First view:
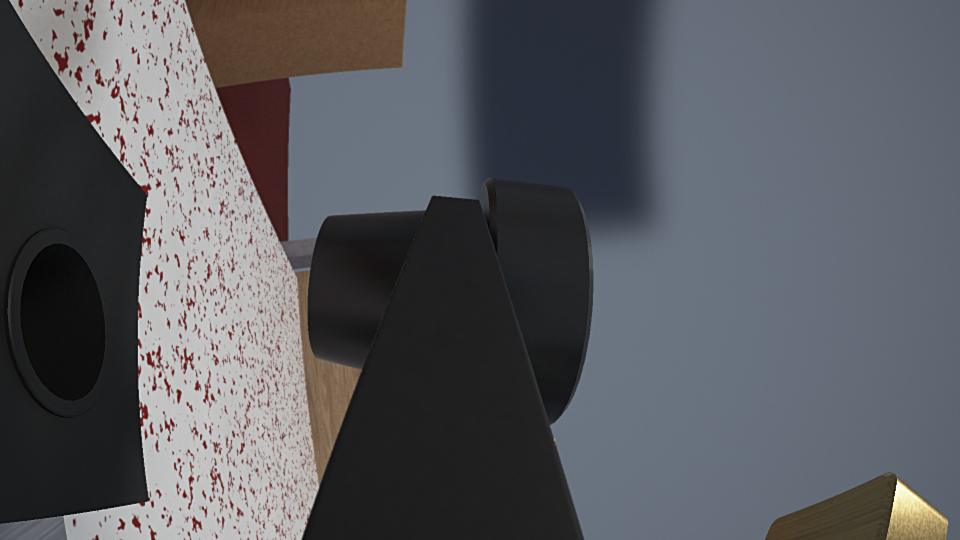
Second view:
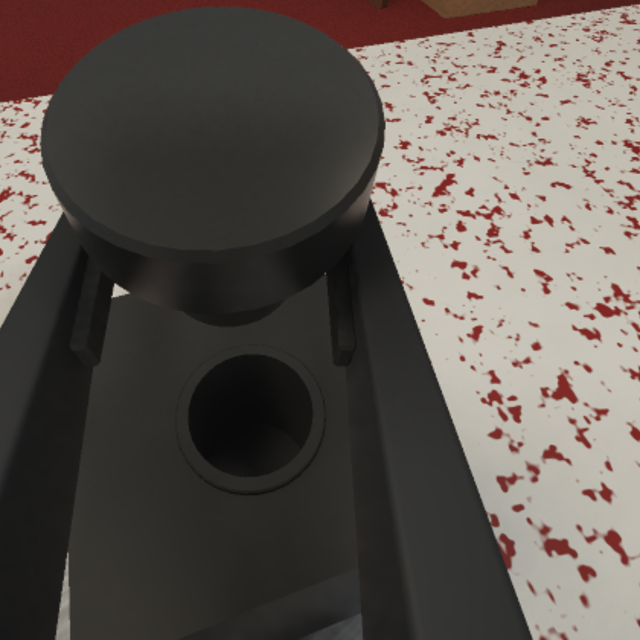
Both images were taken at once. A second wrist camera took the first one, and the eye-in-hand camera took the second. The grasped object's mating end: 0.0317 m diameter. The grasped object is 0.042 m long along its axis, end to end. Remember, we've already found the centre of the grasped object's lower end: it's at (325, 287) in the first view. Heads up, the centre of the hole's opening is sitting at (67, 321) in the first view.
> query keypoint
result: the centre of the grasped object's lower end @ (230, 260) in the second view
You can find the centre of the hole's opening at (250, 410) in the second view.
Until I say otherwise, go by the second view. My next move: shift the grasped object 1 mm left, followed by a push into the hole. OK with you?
Not yet. That move goes the wrong way. Swing the grasped object's back end 13.2 degrees farther from the camera, pivoting on its leading end. Move the grasped object 1 mm right. Then slide it straight in.

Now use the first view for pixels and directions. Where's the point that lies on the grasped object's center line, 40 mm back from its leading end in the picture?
(542, 305)

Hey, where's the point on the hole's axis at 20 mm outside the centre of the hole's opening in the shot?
(144, 313)

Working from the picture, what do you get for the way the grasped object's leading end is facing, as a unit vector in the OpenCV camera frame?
[-0.99, -0.09, -0.11]

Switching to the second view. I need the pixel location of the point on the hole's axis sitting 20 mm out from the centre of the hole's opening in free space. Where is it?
(246, 368)

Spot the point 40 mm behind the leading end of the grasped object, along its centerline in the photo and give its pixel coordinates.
(215, 117)

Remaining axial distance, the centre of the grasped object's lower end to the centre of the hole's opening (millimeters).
58 mm

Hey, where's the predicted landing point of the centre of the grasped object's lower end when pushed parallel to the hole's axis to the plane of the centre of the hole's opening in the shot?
(245, 409)

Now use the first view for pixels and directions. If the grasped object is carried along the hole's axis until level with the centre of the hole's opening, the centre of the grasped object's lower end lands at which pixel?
(64, 317)
